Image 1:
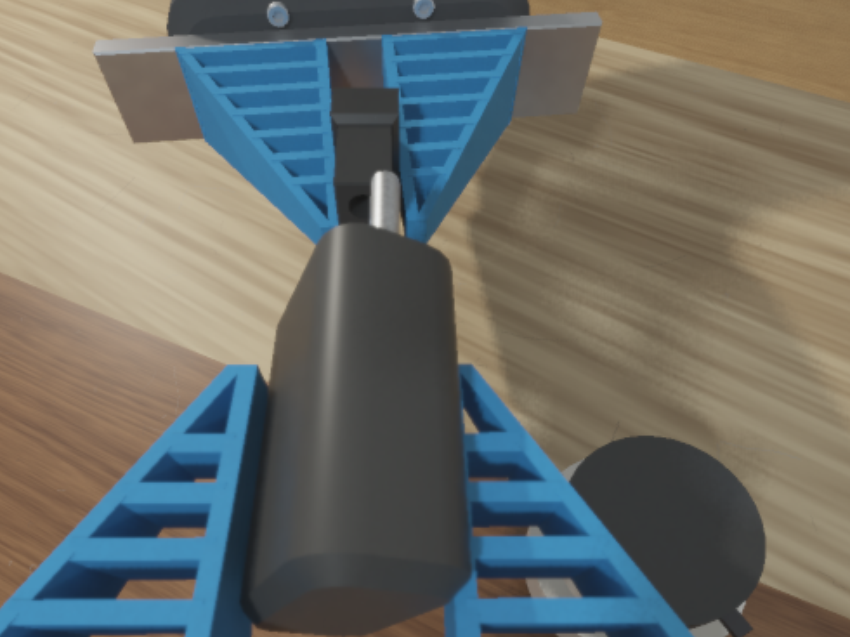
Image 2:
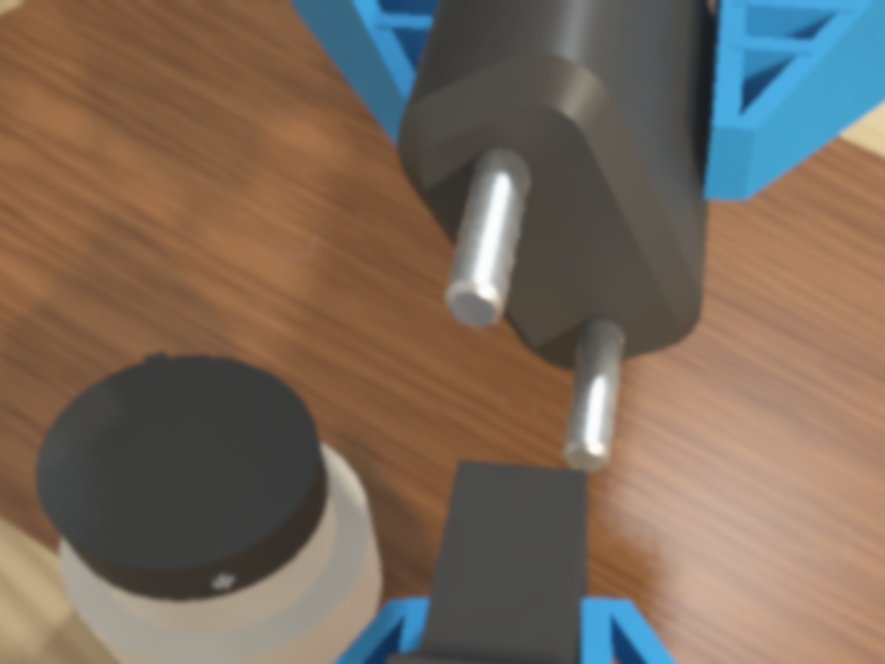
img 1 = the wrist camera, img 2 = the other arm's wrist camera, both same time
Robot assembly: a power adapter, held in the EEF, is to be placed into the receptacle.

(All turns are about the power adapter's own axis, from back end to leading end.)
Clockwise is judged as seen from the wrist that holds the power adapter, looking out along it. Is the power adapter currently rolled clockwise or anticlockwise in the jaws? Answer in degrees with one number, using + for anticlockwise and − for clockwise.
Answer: -26
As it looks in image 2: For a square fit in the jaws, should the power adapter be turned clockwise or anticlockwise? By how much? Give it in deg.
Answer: Clockwise, 26°
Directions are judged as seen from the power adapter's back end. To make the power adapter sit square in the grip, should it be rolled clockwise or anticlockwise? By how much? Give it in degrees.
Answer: Anticlockwise, 26°
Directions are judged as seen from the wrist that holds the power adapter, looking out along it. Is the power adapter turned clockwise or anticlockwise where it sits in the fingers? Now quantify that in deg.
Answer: Clockwise, 26°
